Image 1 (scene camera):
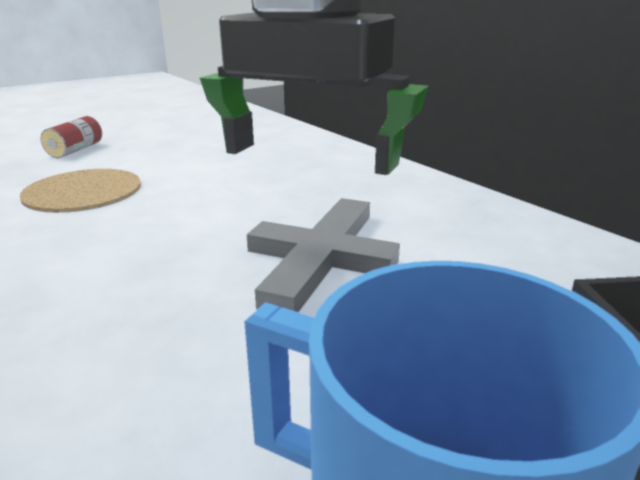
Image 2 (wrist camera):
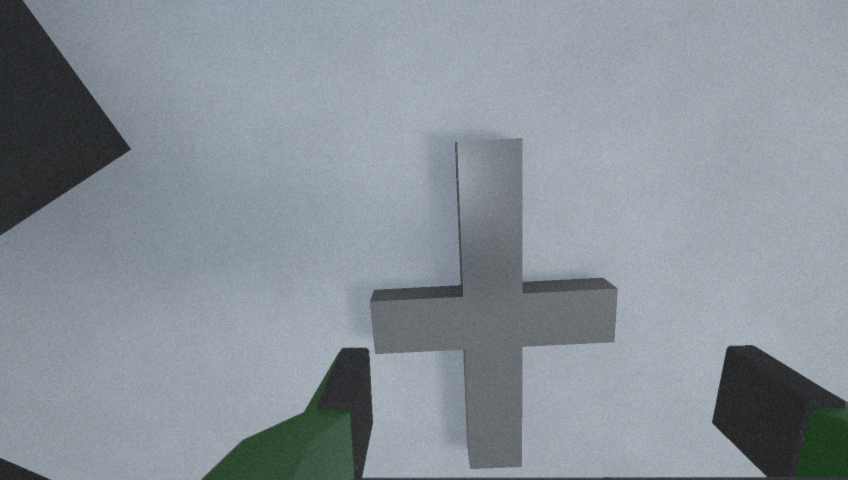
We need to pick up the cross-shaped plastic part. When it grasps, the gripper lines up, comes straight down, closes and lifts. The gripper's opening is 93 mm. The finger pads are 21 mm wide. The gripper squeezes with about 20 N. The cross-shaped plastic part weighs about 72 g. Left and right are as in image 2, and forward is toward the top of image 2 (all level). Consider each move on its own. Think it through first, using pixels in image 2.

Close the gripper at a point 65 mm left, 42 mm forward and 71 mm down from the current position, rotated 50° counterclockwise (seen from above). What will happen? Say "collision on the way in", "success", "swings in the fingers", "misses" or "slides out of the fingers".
Open fingertips: (287, 276) and (419, 107)
Their height above the table: 3 mm
Way in: clear.
Between the pads: nothing. They close 10 mm to the side of it.
Answer: misses

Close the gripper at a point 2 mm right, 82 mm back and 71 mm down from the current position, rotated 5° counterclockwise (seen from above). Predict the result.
Open fingertips: (401, 450) and (587, 437)
Their height above the table: 4 mm
Way in: clear.
The fingers overlap it by 10 mm from their tips.
Width at the pads: 24 mm
Once gripped, the pads press on it head-on.
Weight: about 72 g
Center of mass: (490, 315), 70 mm horizontally from the middle of where it's gripped
The pads can hold that.
Answer: It's held firmly, and lifts cleanly.
